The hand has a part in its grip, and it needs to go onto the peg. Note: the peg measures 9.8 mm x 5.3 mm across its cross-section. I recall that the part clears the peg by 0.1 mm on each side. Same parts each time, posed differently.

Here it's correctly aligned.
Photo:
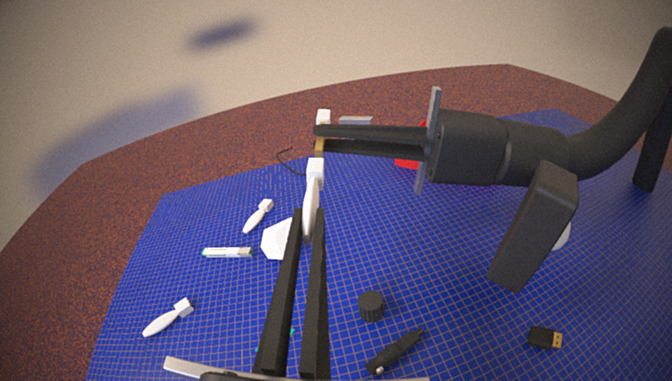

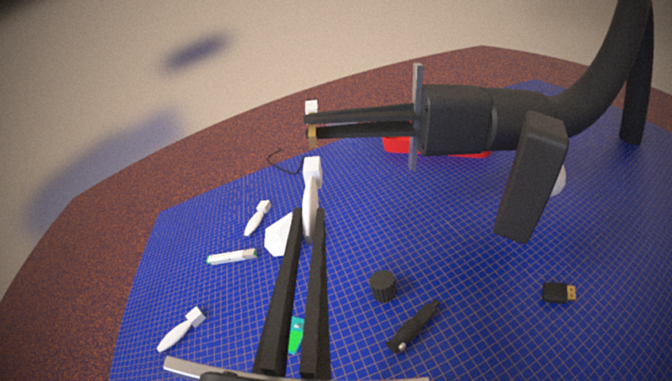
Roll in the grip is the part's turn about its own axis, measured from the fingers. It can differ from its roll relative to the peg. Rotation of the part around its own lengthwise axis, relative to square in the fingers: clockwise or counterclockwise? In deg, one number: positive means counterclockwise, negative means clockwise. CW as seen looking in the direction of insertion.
6
